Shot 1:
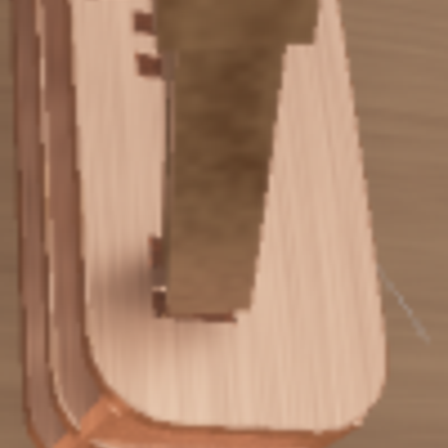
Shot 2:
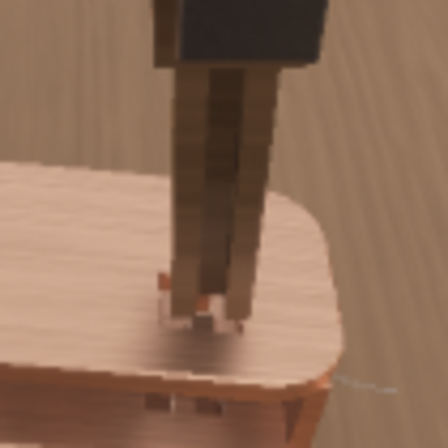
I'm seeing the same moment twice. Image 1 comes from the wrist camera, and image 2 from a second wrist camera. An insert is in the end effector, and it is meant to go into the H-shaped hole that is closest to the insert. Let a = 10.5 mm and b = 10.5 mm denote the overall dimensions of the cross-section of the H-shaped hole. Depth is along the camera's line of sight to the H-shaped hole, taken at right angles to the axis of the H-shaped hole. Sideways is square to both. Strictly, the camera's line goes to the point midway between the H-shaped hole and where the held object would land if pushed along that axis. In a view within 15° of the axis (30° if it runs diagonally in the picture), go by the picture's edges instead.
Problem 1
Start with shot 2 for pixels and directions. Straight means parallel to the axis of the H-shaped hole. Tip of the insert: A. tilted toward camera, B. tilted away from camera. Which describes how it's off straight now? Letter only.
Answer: B
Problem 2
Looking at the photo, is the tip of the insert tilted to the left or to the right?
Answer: To the right.
